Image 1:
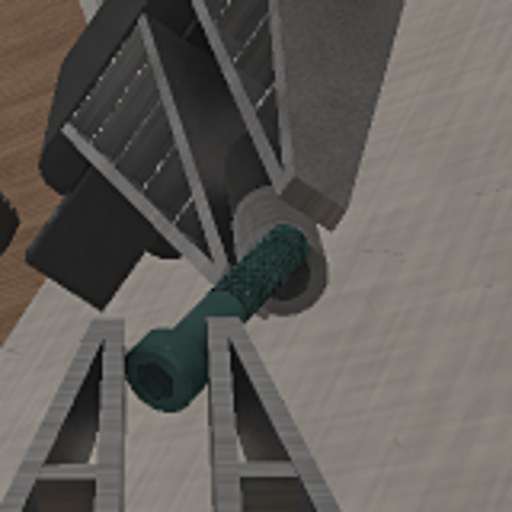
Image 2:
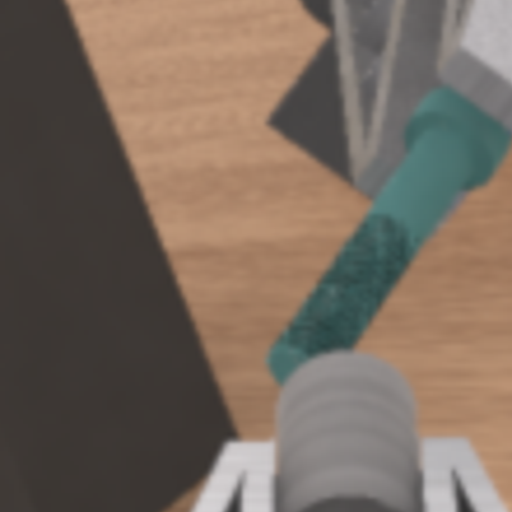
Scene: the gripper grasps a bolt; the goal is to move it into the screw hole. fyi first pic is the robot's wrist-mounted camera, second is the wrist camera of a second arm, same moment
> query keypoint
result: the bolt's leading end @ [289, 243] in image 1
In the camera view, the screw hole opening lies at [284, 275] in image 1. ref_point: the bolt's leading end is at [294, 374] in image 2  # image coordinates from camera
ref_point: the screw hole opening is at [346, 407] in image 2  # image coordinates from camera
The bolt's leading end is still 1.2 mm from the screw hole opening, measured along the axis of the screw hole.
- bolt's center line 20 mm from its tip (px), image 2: [449, 149]
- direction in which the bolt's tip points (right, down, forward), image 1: [0.52, -0.41, 0.75]
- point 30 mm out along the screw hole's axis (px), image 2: [342, 168]
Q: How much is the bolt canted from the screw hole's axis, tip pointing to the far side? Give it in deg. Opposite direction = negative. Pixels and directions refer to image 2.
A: 19.8
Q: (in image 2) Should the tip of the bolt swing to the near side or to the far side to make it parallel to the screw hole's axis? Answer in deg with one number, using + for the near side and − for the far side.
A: 19.8
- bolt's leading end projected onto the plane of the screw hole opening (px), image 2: [294, 384]
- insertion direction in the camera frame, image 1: [0.01, -0.22, 0.98]
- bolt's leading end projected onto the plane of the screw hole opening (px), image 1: [288, 239]
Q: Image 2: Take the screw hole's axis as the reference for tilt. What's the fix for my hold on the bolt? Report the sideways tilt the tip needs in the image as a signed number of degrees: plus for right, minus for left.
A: 28.1°
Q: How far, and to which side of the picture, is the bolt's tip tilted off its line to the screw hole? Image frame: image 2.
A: 28.1° to the left
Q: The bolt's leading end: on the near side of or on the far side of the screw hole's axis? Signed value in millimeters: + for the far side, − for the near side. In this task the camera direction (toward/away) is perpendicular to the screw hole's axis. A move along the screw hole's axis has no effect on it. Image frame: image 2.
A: -2
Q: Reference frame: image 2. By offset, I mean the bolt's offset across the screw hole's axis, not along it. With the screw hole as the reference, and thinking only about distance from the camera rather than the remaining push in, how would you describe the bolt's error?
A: Closer to the camera than the target
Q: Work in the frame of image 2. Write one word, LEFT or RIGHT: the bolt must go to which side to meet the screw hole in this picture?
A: RIGHT
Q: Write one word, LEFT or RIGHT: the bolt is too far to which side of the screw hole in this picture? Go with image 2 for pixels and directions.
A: LEFT
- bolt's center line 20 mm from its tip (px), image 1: [173, 363]
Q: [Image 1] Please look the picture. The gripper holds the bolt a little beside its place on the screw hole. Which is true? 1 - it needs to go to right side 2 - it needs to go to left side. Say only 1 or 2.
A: 2
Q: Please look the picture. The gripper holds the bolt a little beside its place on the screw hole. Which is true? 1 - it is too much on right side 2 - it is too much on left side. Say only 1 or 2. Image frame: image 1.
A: 1
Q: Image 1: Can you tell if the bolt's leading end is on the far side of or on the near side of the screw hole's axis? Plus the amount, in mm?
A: near side, 3 mm
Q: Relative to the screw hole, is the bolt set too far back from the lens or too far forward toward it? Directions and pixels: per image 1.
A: Too far forward toward the lens, 3 mm.
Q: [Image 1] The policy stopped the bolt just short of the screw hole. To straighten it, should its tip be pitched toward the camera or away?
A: Its tip should be pitched away from the camera.
